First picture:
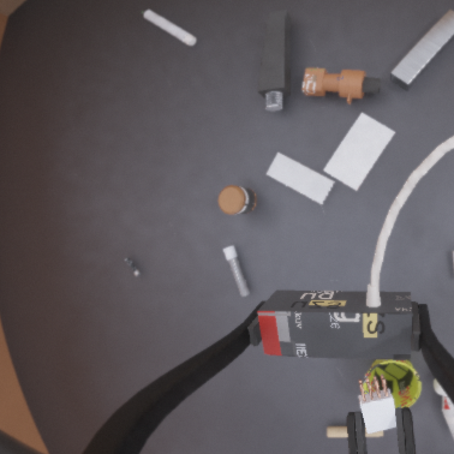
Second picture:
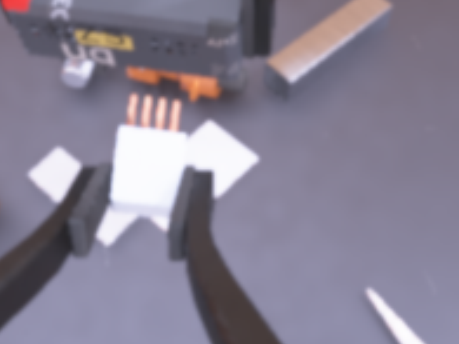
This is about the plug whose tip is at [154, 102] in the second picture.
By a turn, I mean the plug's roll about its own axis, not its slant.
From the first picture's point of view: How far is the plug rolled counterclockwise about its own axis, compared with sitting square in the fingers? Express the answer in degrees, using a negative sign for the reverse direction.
14

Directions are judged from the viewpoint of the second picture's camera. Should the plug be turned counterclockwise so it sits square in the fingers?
Yes

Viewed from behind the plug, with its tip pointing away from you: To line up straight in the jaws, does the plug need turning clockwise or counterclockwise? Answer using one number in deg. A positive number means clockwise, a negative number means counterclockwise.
-14
